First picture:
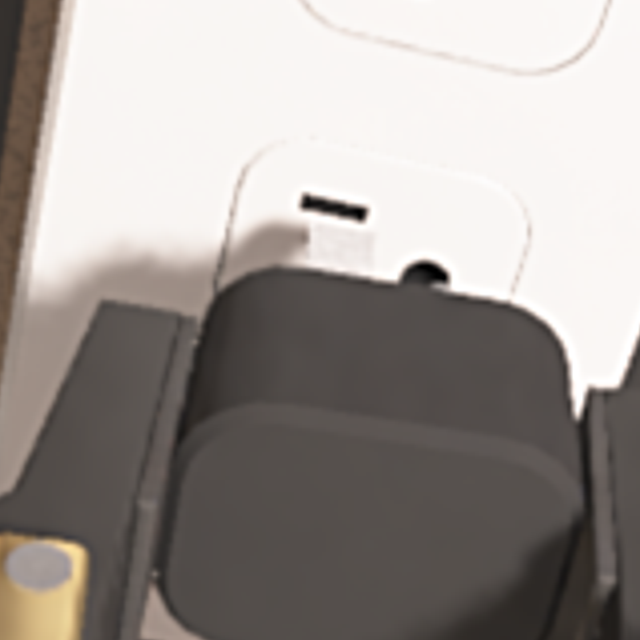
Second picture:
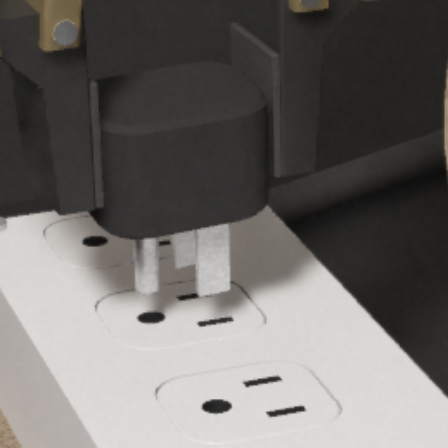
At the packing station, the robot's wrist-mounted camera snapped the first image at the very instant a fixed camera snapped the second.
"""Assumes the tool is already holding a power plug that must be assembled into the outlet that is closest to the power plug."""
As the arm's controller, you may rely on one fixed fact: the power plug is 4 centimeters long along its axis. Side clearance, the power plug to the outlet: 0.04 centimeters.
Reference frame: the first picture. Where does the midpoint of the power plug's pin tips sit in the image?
(383, 293)
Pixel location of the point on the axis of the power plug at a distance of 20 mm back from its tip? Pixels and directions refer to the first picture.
(376, 413)
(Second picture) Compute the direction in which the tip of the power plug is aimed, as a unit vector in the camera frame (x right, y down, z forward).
[0.03, 0.89, 0.45]
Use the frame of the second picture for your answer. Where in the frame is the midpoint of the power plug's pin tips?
(176, 284)
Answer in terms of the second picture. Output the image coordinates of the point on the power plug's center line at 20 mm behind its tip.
(173, 189)
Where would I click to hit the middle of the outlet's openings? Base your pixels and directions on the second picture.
(180, 312)
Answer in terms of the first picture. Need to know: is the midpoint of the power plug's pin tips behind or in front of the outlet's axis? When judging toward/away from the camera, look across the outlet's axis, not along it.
in front
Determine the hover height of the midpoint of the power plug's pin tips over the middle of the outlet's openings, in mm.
7
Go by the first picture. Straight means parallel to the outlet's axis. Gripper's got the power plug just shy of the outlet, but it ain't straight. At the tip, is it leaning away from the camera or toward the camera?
Away
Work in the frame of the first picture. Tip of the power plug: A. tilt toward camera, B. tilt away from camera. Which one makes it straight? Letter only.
A
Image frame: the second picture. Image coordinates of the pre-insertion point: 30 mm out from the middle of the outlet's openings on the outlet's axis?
(174, 169)
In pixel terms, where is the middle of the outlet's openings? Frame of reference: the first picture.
(369, 268)
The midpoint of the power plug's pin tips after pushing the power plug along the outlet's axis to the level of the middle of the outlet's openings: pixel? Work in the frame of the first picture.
(387, 251)
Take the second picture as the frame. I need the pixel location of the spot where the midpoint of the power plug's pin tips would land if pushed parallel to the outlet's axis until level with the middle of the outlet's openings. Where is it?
(178, 319)
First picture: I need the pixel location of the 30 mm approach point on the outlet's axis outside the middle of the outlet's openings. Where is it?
(348, 458)
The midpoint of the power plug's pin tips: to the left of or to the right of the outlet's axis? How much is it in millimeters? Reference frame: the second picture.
0 mm
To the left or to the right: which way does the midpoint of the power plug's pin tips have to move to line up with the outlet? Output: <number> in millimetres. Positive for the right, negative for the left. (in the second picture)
0
